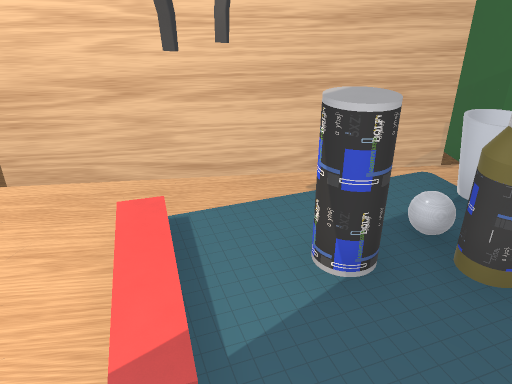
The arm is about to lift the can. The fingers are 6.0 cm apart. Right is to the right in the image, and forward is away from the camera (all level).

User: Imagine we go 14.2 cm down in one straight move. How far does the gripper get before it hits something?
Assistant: All the way
